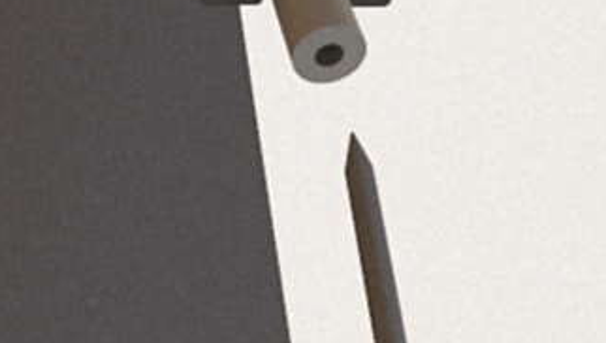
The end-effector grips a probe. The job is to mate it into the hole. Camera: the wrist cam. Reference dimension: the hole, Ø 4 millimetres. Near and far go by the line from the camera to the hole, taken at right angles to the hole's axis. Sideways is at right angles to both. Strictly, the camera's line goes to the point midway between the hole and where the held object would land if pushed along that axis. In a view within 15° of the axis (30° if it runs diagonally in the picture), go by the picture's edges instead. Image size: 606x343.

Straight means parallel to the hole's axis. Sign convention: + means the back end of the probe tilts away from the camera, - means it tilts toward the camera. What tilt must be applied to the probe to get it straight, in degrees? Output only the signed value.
-14
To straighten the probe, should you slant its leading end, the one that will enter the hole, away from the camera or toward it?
away
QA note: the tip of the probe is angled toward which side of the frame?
Right
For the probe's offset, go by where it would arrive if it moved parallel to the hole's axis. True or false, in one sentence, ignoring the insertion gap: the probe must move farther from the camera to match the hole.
True, it must move farther from the camera.
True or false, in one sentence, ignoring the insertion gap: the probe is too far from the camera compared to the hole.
False, it is not too far from the camera.
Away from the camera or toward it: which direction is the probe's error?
Toward the camera.
